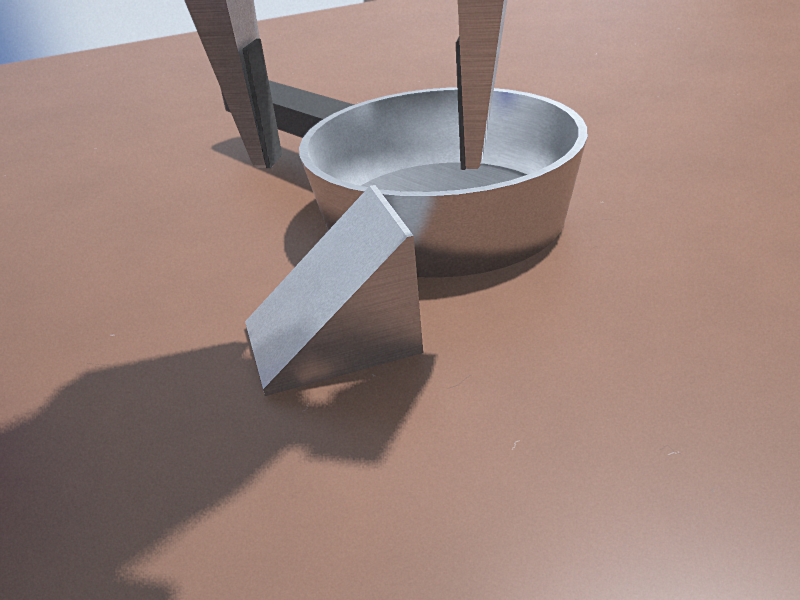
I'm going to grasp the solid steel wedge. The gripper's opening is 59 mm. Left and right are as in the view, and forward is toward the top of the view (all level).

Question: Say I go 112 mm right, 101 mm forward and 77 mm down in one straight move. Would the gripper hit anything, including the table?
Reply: Yes
